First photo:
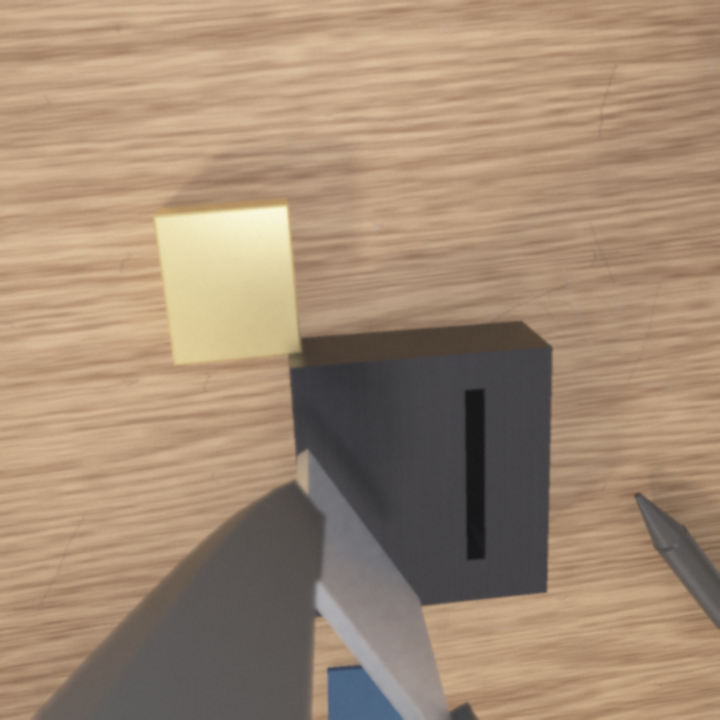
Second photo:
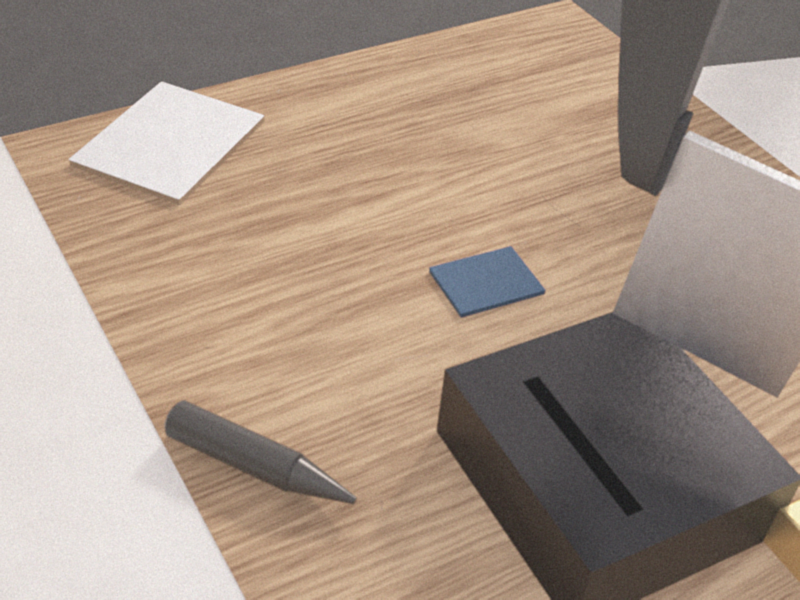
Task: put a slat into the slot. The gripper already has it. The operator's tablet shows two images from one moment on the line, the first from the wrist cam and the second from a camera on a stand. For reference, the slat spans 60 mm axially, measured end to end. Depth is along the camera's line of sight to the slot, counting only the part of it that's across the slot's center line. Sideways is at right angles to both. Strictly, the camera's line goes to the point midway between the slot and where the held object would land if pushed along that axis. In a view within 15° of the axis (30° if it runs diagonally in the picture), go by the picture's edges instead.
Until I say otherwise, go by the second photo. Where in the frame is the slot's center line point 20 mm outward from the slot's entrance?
(594, 390)
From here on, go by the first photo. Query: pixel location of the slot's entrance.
(475, 477)
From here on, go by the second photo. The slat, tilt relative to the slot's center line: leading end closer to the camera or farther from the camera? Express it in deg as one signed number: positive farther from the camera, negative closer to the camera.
+1
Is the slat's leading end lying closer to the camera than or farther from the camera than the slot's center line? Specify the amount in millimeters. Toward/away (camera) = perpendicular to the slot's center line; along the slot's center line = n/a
farther, 25.5 mm
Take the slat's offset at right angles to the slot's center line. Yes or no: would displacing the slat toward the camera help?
Yes
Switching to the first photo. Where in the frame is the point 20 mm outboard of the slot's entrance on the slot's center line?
(495, 513)
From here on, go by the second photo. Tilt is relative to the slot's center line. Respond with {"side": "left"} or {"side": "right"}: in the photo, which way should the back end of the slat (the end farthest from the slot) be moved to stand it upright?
{"side": "left"}
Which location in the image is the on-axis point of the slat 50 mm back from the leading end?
(766, 210)
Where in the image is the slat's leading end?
(694, 351)
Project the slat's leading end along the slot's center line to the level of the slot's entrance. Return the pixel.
(677, 400)
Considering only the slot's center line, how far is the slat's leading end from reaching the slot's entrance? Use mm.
19.2 mm
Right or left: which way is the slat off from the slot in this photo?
It's off to the right.
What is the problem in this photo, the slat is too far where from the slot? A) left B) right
B
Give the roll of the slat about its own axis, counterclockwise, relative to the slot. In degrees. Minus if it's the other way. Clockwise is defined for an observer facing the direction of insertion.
+31
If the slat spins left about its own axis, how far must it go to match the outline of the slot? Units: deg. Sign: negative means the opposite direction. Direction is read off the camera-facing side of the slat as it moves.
+31
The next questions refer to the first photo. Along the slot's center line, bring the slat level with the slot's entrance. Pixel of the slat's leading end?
(351, 492)
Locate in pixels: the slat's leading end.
(359, 528)
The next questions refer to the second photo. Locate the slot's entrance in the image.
(580, 441)
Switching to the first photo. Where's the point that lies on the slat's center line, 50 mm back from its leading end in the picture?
(377, 645)
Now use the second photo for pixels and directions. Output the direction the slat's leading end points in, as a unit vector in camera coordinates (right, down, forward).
[-0.14, 0.68, 0.72]
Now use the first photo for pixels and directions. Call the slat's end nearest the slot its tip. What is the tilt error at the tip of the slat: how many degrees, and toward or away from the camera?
5° away from the camera
